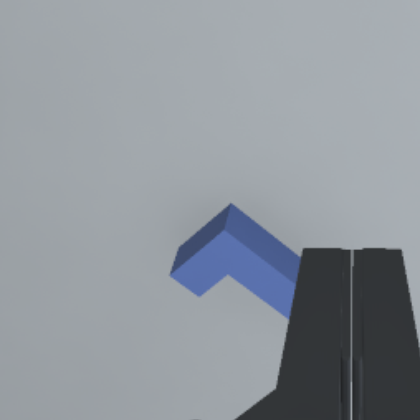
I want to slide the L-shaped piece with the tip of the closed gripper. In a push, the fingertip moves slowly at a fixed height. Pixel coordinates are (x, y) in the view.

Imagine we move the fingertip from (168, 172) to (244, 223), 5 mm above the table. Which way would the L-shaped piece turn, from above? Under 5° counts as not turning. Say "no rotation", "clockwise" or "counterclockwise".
clockwise
